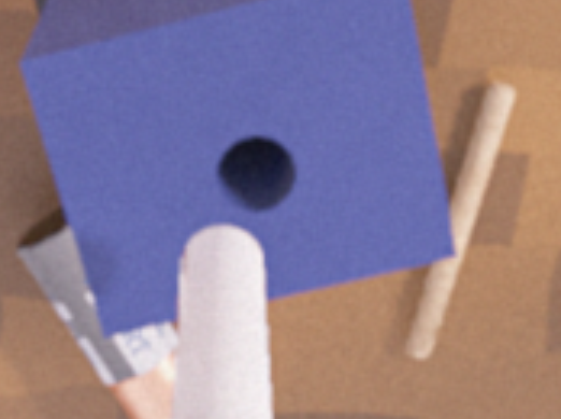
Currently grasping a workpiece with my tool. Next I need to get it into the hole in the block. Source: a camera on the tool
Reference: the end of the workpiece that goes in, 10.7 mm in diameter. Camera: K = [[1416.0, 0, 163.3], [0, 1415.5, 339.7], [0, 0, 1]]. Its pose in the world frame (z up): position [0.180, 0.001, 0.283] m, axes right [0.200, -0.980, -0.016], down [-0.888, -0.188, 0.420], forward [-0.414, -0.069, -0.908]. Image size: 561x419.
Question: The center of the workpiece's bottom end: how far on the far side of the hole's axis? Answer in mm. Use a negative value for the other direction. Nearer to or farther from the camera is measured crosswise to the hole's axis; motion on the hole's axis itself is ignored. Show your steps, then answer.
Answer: Tip at (221, 261), hole at (256, 174)
Gap along the axis ≈ 12.0 mm
Pushed straight in, it lands at (220, 230)
Its miss has a component of 51.8 px away from the camera
Scale that way ≈ 6.69 px/mm
Offset = 51.8 / 6.69 = 7.7 mm
Final answer: +7.7
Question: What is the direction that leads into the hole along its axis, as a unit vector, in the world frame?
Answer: [0.00, 0.00, -1.00]
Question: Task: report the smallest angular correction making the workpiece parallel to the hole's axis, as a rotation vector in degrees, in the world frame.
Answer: [1, 1, 0]
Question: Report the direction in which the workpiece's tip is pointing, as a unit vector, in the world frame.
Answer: [0.02, -0.02, -1.00]
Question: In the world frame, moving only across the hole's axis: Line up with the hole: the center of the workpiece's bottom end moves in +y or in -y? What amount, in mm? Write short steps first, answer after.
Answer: Move right ≈ 5.8 mm, along [0.31, -0.95, 0.00]
Move away from the camera ≈ -7.7 mm, along [-0.95, -0.31, 0.00]
y: 5.8 × -0.95 + -7.7 × -0.31 = -3.1 mm
Final answer: -y, 3.1 mm
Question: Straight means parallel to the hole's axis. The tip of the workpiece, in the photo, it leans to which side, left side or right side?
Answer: right
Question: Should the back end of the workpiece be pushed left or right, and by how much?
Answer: Right, 2°
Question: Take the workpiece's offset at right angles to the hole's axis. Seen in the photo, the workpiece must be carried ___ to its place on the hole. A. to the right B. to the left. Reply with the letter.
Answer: A
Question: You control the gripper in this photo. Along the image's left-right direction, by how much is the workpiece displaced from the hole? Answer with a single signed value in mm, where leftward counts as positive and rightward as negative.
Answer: +5.8 mm
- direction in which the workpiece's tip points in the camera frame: [0.04, -0.43, 0.90]
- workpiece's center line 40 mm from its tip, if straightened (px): (229, 395)
